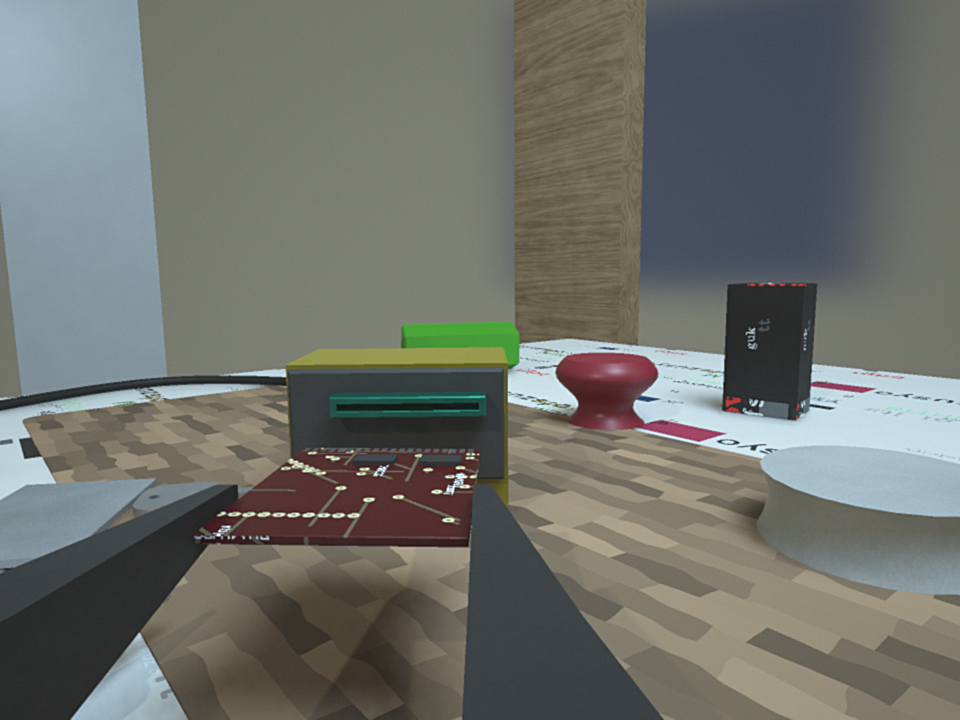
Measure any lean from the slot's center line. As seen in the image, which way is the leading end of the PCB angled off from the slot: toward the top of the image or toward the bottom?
bottom

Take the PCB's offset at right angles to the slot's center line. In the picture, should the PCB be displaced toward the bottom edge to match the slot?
No

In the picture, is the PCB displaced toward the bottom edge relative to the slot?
Yes

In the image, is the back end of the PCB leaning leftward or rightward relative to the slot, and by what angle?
Leftward, 2°

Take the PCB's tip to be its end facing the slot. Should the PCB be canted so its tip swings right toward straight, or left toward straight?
Left
